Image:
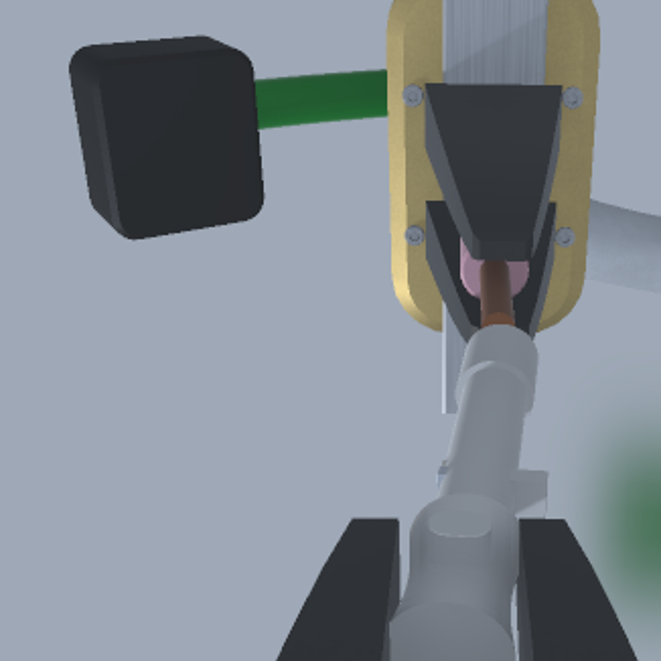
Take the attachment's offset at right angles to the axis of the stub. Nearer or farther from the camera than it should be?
nearer
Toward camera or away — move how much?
4.2 mm away from the camera.
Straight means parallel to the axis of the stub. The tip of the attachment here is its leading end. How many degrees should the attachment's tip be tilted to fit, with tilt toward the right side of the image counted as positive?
-6°
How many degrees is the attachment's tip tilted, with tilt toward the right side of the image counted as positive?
6°
